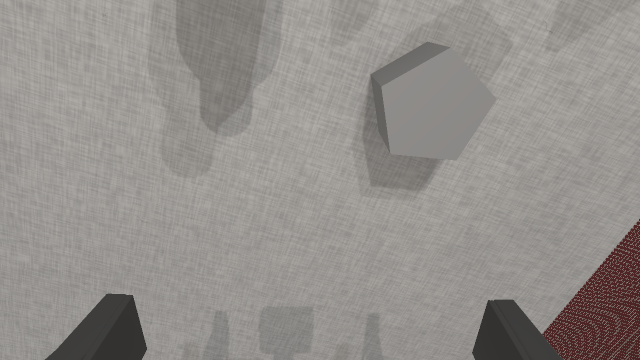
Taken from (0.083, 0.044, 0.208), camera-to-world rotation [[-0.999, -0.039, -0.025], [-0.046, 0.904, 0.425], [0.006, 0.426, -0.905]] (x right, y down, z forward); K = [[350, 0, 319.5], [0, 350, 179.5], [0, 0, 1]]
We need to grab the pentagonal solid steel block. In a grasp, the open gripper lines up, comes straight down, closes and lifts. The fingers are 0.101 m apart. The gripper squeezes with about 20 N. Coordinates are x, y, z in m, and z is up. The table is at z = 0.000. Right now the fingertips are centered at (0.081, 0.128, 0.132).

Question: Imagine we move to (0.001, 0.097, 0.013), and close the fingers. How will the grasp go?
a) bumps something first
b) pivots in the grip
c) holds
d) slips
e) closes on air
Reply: c

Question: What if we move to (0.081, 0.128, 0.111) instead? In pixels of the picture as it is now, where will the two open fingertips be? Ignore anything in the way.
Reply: (168, 274) and (454, 279)

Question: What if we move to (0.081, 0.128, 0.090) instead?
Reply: (188, 240) and (436, 244)

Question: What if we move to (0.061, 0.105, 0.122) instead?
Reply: (211, 240) and (549, 246)
